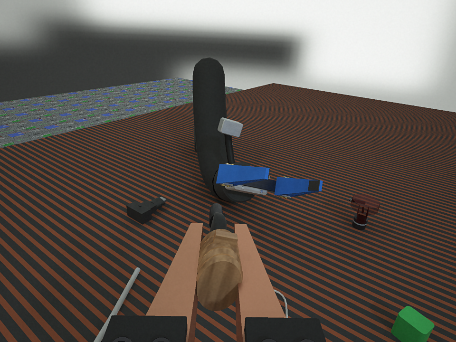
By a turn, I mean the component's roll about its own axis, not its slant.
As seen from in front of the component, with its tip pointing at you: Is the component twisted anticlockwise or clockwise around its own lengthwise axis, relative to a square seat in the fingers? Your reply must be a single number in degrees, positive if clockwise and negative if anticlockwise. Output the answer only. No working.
-12
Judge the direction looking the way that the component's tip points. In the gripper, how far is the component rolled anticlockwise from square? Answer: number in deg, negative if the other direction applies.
-12
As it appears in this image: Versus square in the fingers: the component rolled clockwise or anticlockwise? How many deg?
Clockwise, 12°
